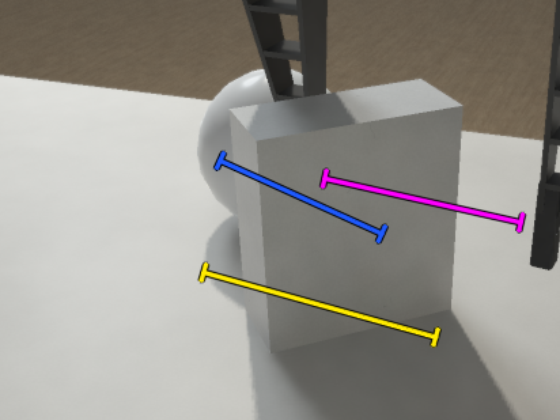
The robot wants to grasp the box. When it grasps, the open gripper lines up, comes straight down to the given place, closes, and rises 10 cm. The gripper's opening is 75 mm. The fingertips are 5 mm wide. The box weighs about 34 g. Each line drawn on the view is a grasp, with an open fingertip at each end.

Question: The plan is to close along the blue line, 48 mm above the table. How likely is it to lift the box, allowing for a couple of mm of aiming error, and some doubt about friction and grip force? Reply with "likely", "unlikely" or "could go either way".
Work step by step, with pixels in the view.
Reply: Open fingertips: (220, 160) and (381, 233)
Way in: clear.
The fingers overlap it by 26 mm from their tips.
Width at the pads: 32 mm
Once gripped, the pads press on it about 20° from head-on.
Weight: about 34 g
Center of mass: (346, 214), 18 mm horizontally from the middle of where it's gripped
The pads can hold that.
Answer: likely
